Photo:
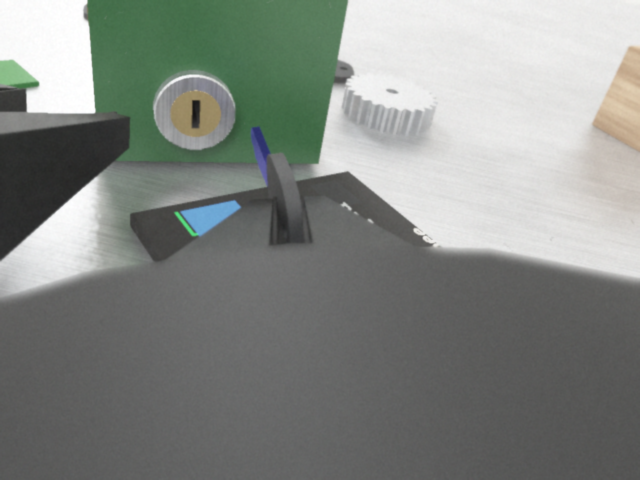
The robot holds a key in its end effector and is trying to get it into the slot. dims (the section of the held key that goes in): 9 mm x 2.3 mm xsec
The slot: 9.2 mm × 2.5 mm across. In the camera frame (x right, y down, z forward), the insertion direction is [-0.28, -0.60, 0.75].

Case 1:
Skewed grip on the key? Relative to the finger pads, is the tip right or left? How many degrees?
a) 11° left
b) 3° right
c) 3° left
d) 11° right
a
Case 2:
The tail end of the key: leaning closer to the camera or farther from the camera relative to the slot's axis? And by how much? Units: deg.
0°
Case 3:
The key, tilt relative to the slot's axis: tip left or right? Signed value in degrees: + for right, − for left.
0
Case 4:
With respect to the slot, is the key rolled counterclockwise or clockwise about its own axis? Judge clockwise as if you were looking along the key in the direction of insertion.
counterclockwise
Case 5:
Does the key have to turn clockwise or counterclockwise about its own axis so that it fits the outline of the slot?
clockwise
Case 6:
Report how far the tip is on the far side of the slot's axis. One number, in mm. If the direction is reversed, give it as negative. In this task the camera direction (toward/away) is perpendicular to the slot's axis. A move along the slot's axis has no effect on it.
5.2
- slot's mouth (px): (195, 114)
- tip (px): (254, 136)
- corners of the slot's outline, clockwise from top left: (192, 99), (200, 100), (199, 128), (191, 128)
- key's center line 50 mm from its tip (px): (294, 236)
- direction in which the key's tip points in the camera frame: [-0.28, -0.60, 0.75]
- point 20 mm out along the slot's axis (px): (203, 145)
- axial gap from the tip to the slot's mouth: 13.6 mm
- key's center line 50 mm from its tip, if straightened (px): (294, 237)
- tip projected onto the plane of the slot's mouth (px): (247, 116)
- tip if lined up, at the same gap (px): (200, 135)
